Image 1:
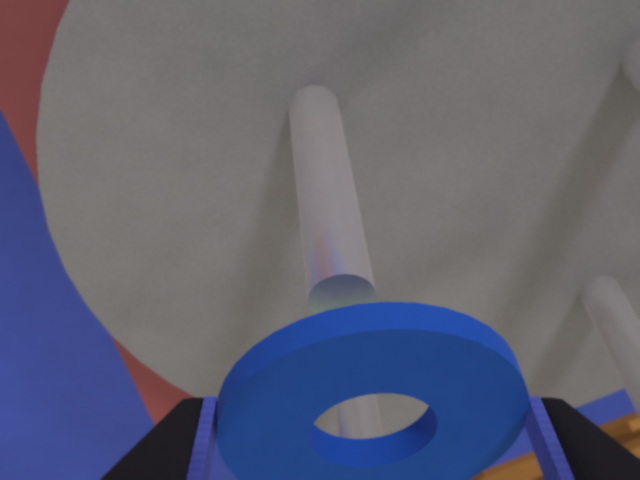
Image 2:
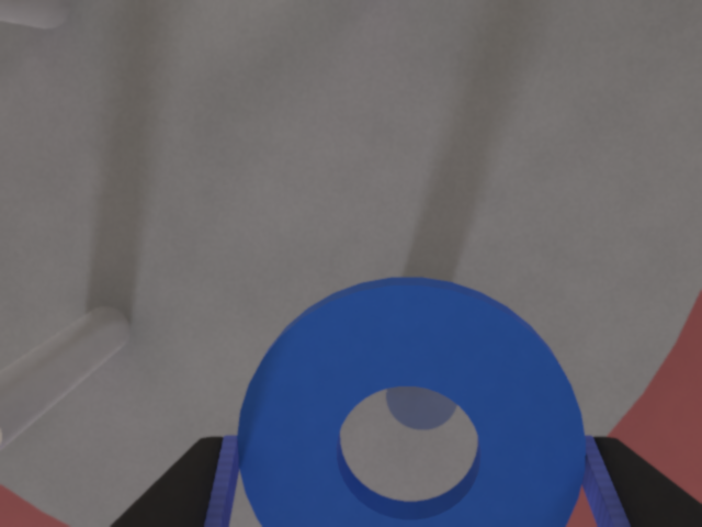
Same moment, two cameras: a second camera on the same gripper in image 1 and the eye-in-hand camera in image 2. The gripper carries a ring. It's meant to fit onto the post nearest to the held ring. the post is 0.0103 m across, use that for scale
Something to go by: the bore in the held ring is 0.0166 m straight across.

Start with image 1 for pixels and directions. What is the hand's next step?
It's lined up and straight, so push it straight on.
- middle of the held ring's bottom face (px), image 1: [369, 403]
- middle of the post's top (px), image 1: [341, 298]
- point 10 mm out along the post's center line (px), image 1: [349, 350]
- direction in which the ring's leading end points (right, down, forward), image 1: [-0.09, -0.67, 0.74]
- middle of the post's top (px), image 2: [422, 396]
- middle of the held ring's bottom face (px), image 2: [408, 438]
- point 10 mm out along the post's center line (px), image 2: [422, 425]
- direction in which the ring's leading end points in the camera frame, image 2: [0.09, -0.21, 0.97]
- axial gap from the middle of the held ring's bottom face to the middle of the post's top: 17.8 mm
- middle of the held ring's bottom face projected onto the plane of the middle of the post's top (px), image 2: [410, 385]
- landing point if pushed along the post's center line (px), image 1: [353, 305]
